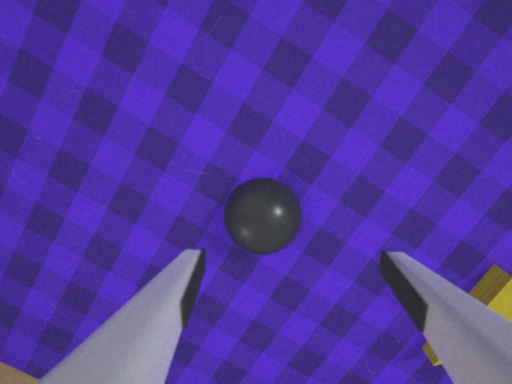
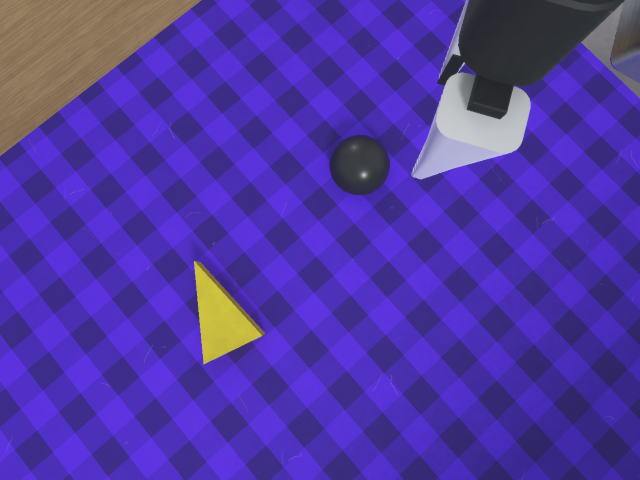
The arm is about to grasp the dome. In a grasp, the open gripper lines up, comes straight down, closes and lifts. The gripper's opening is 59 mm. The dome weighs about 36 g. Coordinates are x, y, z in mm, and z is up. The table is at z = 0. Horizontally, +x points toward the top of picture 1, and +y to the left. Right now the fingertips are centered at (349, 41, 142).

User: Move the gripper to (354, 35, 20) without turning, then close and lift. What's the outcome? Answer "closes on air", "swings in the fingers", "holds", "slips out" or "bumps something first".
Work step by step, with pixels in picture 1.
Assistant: Open fingertips: (244, 170) and (329, 171)
Their height above the table: 20 mm
Way in: clear.
Between the pads: nothing. They close 13 mm to the side of it.
Answer: closes on air

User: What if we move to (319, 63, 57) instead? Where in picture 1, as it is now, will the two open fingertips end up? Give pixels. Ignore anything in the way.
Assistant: (195, 237) and (291, 238)

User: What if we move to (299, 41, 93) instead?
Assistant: (225, 301) and (338, 303)

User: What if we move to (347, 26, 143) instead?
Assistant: (247, 266) and (423, 268)

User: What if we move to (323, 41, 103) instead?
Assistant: (222, 270) and (346, 271)
